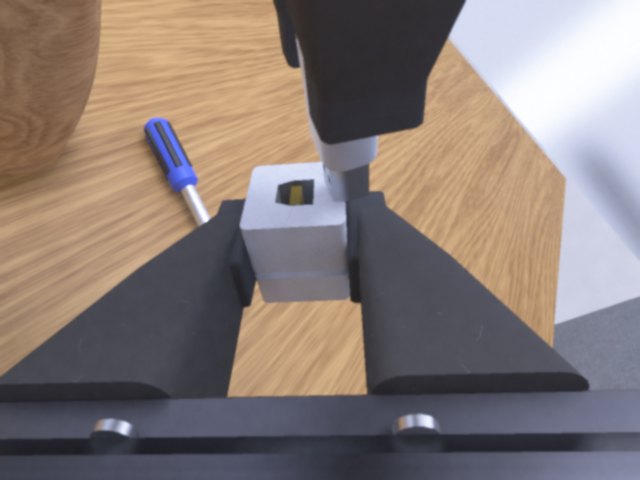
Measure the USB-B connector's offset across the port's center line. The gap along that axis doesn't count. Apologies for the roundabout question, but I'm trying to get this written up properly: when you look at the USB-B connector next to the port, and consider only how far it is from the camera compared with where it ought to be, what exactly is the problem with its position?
It's too close to the camera

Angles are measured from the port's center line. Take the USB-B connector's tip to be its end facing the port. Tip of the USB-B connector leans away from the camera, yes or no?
Yes

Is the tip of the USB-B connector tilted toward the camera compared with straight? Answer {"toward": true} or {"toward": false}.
{"toward": false}

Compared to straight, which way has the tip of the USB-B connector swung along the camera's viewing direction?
Away from the camera

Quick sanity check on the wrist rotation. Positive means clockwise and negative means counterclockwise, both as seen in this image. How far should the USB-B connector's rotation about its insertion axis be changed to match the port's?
17°

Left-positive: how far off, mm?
-10.6 mm

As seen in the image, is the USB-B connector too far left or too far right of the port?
Too far right

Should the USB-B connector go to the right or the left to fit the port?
It should go to the left.
